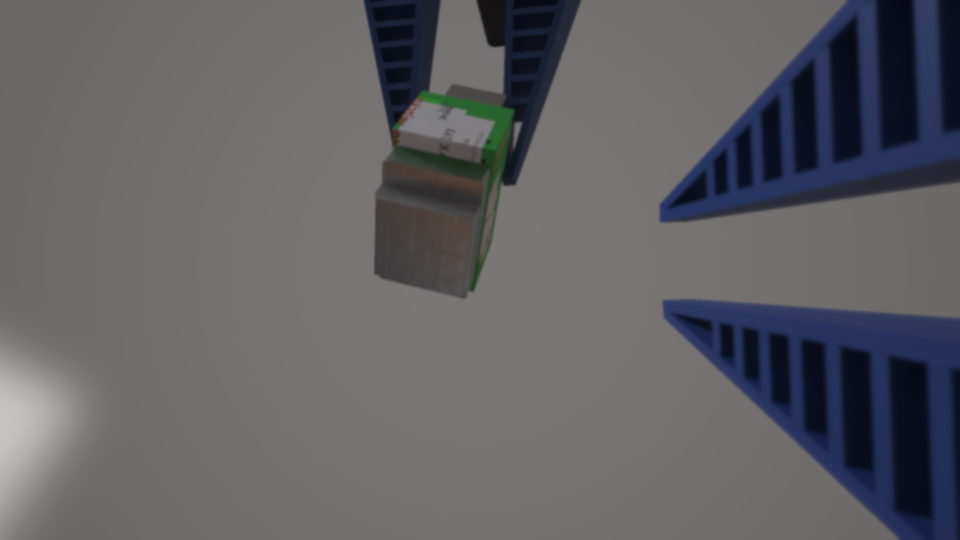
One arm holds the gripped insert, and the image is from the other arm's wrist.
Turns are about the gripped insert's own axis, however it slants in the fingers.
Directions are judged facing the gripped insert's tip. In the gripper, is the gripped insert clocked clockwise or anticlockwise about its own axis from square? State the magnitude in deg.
clockwise, 14.3 deg
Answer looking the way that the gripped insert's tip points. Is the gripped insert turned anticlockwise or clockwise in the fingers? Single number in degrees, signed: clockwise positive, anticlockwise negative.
-14.3
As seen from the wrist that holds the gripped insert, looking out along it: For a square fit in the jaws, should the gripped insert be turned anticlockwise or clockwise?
clockwise
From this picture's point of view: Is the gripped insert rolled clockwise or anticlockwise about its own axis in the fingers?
clockwise
